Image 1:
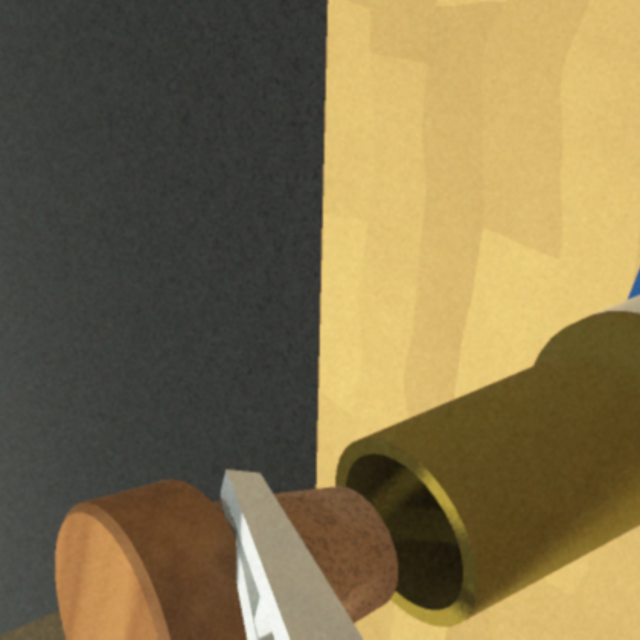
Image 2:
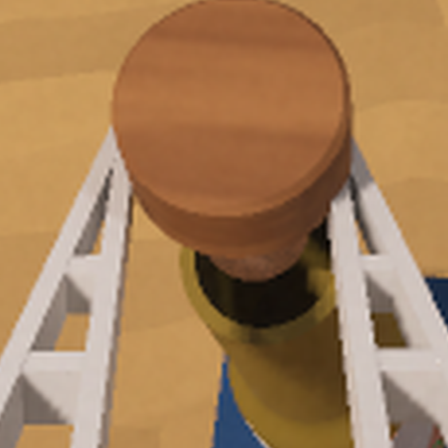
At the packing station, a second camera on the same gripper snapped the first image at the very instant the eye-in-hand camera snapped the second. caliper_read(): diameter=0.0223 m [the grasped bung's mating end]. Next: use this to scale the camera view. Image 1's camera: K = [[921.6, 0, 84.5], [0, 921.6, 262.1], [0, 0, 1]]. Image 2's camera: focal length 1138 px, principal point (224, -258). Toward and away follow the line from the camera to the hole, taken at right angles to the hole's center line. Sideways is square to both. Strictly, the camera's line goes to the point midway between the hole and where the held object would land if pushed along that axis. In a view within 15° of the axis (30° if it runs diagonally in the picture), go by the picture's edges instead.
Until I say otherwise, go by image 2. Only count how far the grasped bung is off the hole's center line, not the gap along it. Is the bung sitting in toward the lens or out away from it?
out

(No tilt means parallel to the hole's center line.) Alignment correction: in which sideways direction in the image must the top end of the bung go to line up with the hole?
Left

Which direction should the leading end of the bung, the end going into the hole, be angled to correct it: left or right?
right

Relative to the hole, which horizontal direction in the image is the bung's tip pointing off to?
Left
